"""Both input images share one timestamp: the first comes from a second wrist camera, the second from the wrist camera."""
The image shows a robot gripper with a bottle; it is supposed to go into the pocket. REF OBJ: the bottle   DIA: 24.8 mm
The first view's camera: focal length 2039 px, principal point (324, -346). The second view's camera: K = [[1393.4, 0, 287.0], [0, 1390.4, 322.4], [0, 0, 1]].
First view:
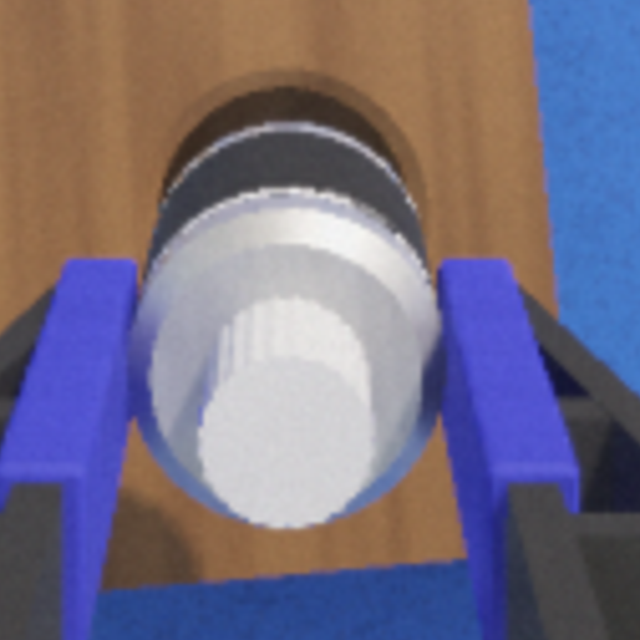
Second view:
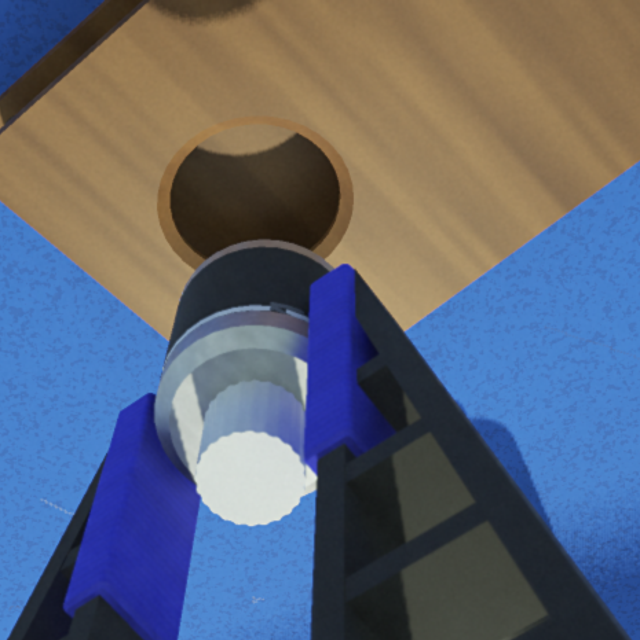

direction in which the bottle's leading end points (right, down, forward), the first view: [-0.02, -0.02, 1.00]
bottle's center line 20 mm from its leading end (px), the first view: (287, 329)
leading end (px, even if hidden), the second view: (267, 316)
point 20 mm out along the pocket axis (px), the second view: (264, 274)
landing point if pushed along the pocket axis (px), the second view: (254, 202)
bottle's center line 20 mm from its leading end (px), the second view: (260, 384)
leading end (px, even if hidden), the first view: (287, 253)
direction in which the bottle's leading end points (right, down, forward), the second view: [0.03, -0.43, 0.90]
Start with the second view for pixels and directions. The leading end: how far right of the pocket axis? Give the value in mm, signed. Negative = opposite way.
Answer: 0
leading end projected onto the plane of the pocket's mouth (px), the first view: (284, 222)
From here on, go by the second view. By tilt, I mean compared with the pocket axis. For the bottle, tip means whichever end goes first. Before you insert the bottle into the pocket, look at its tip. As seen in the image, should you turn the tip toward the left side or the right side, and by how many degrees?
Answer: The left side, 5 degrees
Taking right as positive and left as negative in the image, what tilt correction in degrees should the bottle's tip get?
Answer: -5°
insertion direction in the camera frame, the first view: [-0.03, 0.18, 0.98]
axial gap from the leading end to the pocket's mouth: 31 mm
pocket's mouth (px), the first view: (284, 217)
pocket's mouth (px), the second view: (255, 204)
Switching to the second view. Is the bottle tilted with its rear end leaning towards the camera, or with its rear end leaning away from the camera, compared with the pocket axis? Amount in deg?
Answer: 10° towards
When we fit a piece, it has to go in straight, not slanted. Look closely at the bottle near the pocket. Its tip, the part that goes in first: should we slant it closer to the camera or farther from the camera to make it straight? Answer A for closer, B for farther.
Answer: A
